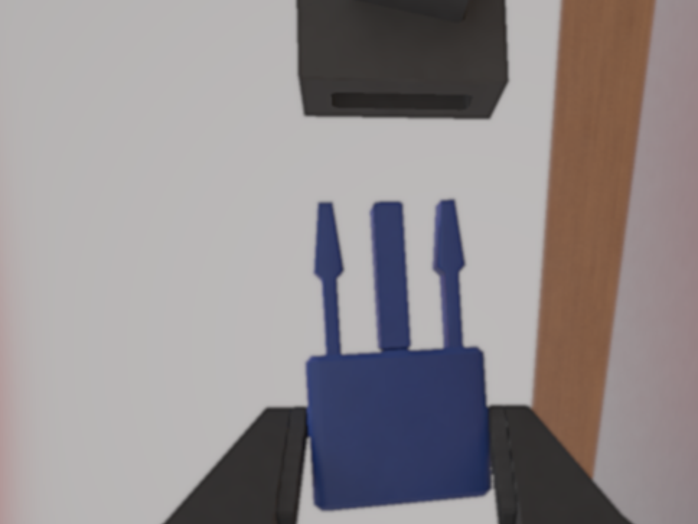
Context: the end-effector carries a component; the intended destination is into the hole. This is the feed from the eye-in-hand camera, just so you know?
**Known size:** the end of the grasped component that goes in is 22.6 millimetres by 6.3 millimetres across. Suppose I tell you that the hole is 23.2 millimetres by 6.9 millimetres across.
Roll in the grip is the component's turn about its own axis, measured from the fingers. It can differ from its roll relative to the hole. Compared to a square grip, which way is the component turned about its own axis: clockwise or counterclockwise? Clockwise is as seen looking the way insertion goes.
Clockwise

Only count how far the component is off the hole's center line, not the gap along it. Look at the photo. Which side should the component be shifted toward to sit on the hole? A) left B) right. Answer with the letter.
B

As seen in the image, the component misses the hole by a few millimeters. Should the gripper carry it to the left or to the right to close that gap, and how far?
To the right, 3.0 mm

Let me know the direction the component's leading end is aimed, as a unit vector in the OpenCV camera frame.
[-0.06, -1.00, 0.00]

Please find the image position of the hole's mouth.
[401, 101]

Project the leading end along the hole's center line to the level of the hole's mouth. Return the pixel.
[382, 72]

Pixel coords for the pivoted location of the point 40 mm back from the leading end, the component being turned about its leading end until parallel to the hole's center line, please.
[393, 473]

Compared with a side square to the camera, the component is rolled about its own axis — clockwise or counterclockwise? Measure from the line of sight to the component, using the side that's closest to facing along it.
Clockwise

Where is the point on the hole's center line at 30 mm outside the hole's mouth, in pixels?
[407, 280]

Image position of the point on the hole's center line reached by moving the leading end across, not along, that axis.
[405, 221]

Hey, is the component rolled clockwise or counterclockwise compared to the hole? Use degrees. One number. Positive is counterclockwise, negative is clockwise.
-3

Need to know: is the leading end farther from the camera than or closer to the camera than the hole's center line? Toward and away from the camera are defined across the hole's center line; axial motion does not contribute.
Closer

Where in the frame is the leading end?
[385, 204]

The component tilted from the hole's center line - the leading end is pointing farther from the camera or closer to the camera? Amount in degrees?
Closer, 4°

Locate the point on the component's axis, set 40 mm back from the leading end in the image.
[401, 470]
